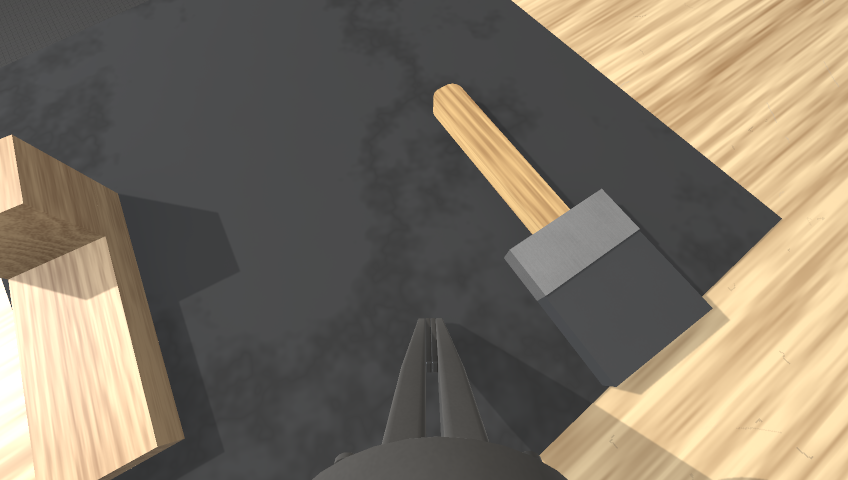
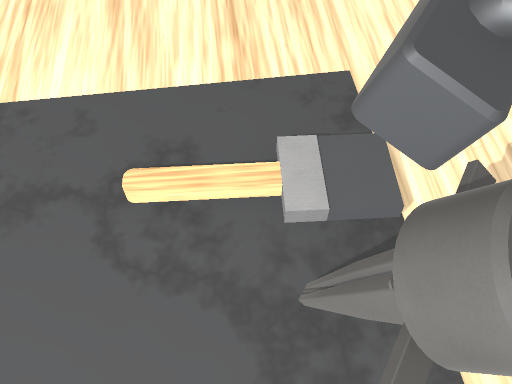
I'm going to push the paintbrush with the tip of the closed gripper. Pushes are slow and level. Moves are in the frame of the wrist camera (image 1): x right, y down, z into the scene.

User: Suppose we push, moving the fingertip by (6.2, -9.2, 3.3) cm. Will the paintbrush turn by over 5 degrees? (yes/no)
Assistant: yes

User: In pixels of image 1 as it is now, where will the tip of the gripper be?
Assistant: (540, 142)

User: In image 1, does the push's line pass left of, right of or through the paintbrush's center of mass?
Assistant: Left of it
